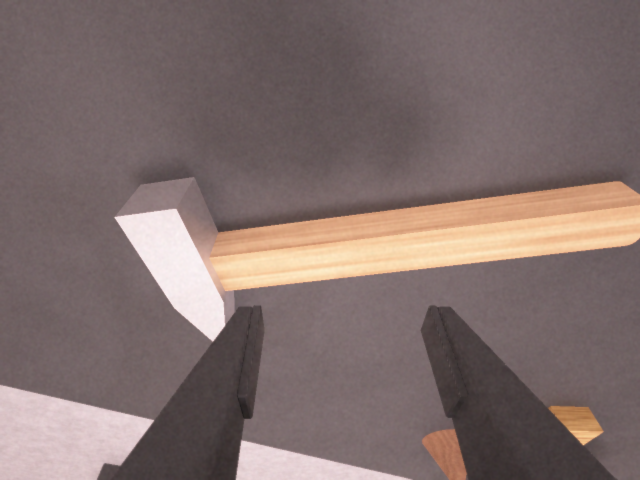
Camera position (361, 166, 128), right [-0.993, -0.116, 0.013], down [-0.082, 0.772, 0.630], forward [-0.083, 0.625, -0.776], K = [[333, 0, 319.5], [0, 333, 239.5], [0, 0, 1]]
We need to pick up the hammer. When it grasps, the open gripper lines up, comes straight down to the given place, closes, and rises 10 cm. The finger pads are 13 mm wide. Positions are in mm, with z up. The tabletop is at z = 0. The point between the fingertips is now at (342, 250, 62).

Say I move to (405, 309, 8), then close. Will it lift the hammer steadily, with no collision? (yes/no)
yes

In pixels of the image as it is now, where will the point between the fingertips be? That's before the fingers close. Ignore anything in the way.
(204, 298)

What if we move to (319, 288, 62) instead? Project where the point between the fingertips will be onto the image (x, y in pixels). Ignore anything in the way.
(387, 382)

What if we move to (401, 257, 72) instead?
(144, 348)

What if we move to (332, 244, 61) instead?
(380, 307)

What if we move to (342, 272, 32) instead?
(330, 294)
